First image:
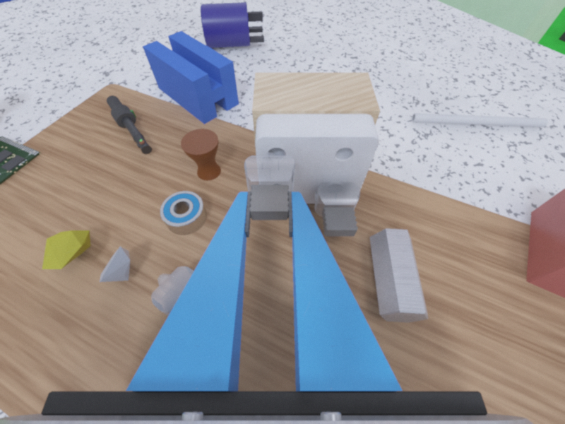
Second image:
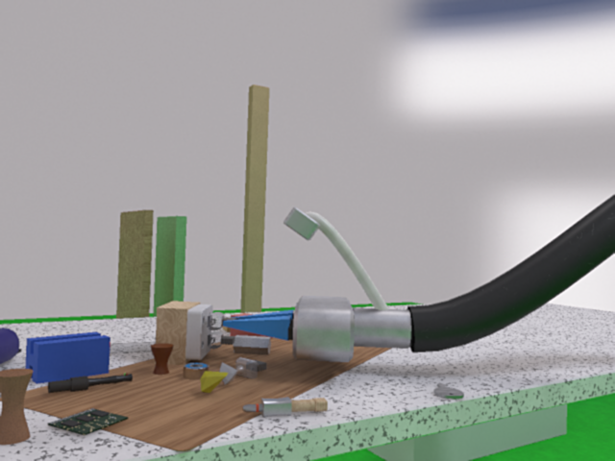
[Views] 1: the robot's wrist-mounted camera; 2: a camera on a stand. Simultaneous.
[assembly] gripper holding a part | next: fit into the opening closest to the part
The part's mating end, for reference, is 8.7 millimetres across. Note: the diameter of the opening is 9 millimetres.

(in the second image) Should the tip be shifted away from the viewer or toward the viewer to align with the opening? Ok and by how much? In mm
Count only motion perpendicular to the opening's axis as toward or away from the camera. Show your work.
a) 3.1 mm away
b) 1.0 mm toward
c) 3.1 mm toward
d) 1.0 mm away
The second image: tip at (203, 320), opening at (203, 320)
The first image: tip at (270, 155), opening at (276, 154)
Let g be the gap along the axis, d the offset away from the second image's camera, and s the offset downward in the second image
s ≈ 0.6 mm
In the second image it looks -0.1 mm out along the axis: 0.98 g + 0.21 d = -0.1
In the first image it looks -3.2 mm across the axis (right is positive): 0.99 d - 0.15 s = -3.2
Solving: g = 0.6 mm, d = -3.1 mm
=> a
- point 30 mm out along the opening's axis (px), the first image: (276, 200)
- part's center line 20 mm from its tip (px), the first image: (270, 185)
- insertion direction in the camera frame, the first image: [0.00, -0.84, 0.55]
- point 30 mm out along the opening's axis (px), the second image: (228, 321)
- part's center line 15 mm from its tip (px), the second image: (216, 321)
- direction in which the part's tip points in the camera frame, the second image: [-1.00, -0.03, 0.03]
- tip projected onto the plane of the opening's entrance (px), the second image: (202, 320)
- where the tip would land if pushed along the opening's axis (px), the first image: (270, 154)

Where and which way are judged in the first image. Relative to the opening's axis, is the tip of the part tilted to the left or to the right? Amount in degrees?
0°
